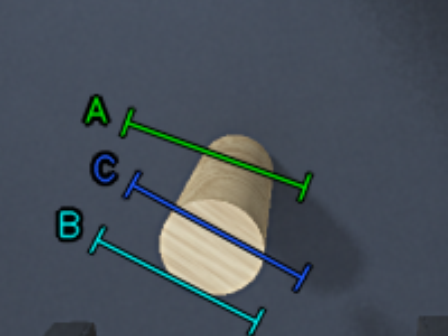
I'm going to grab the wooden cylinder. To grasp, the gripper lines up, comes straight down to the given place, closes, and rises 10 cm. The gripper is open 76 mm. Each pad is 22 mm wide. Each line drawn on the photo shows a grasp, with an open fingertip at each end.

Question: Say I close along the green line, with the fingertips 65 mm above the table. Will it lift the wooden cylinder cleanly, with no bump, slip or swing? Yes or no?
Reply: No
